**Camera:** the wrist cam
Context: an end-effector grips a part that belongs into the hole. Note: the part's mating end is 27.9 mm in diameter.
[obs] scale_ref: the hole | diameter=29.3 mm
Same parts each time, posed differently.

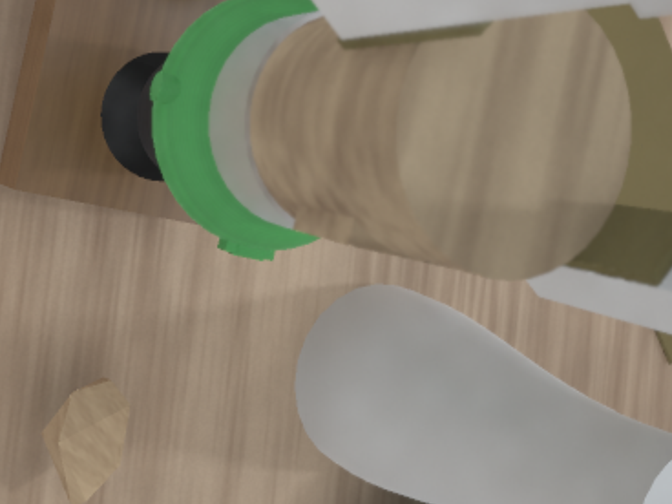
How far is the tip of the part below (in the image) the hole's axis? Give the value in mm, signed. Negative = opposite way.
0
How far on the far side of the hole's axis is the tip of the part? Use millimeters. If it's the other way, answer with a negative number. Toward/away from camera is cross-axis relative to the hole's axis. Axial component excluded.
4
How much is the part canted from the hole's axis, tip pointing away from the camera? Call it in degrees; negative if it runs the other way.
-1
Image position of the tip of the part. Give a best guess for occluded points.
[196, 117]
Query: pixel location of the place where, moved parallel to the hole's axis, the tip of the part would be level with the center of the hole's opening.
[179, 117]

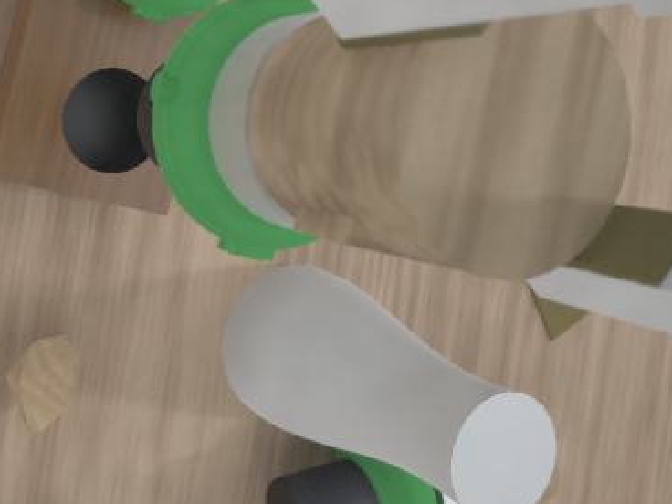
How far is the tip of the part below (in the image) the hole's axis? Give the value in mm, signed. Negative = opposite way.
-2
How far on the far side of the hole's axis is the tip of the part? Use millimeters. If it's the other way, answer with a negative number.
2
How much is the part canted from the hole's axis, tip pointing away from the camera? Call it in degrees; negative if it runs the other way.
0
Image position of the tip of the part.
[196, 117]
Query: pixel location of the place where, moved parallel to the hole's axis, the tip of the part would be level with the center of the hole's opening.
[120, 113]

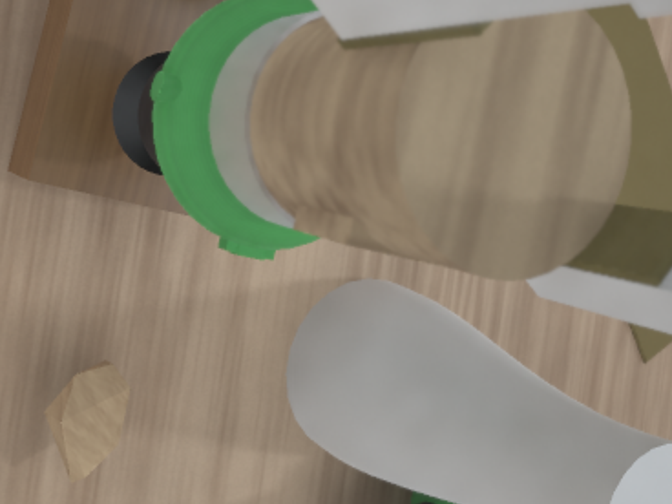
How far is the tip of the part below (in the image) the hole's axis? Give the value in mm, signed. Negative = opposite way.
0
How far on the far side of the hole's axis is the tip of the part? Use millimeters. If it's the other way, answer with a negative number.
-1
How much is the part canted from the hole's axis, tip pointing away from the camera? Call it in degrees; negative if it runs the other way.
0
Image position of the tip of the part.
[197, 116]
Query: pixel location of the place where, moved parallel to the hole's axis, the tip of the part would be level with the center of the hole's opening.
[170, 114]

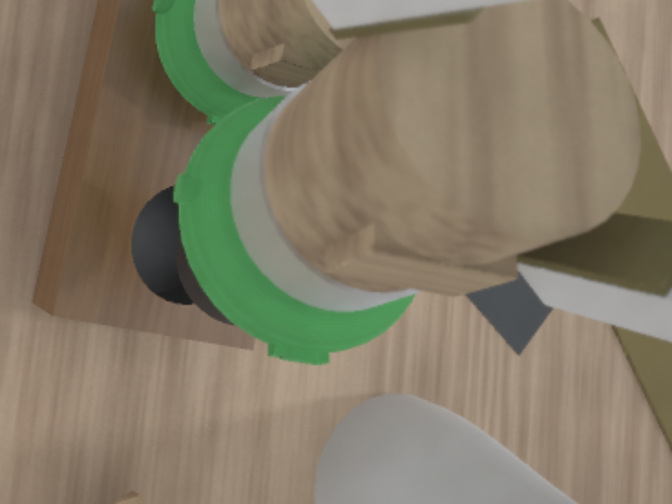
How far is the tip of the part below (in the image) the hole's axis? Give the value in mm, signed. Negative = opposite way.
2
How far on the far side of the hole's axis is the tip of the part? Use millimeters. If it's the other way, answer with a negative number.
1
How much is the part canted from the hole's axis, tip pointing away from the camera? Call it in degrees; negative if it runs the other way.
7
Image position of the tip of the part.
[237, 260]
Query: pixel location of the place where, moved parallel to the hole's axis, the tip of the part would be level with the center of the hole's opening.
[191, 252]

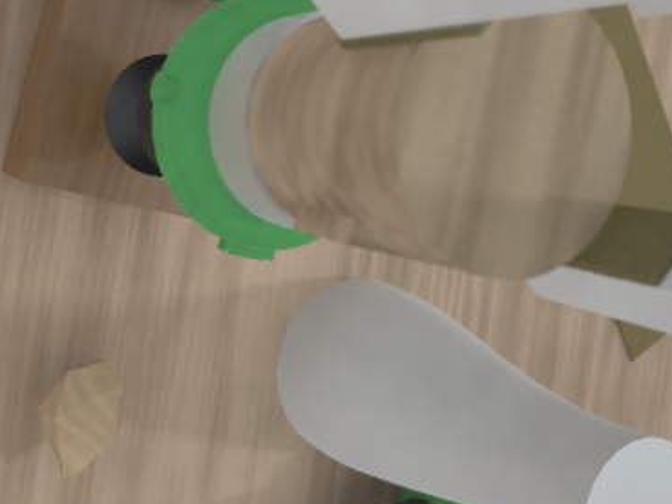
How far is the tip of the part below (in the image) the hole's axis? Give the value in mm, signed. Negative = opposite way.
0
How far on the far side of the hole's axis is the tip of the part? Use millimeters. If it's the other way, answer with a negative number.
0
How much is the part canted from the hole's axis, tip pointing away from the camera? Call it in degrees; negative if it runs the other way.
0
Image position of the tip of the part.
[196, 117]
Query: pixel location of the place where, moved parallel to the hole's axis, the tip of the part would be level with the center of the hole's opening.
[163, 115]

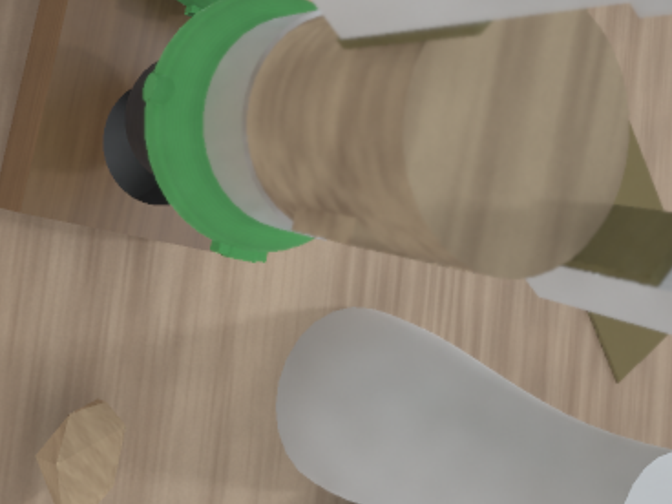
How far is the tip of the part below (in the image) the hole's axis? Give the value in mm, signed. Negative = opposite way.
-5
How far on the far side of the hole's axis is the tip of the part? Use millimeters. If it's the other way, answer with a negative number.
-2
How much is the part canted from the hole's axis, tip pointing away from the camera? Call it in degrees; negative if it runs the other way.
2
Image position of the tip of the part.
[183, 119]
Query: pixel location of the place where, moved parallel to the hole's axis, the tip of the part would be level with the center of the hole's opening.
[153, 121]

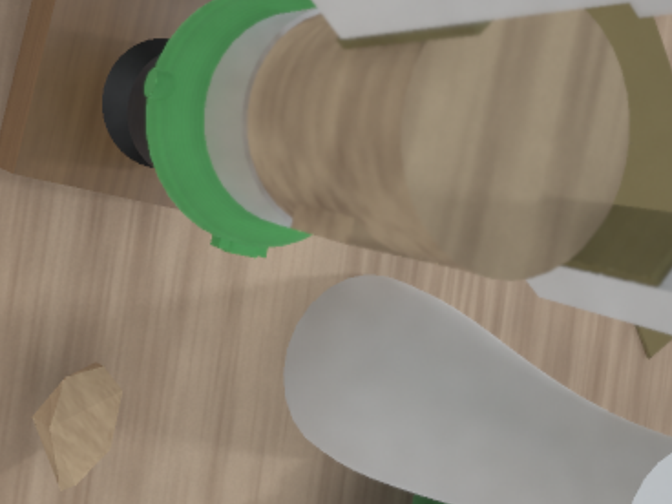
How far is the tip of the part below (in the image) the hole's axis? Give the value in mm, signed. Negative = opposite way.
2
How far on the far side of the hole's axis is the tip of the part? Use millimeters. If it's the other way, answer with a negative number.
2
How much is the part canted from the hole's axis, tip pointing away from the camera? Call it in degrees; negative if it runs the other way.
-1
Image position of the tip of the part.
[186, 112]
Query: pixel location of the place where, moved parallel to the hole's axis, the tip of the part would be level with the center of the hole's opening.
[171, 112]
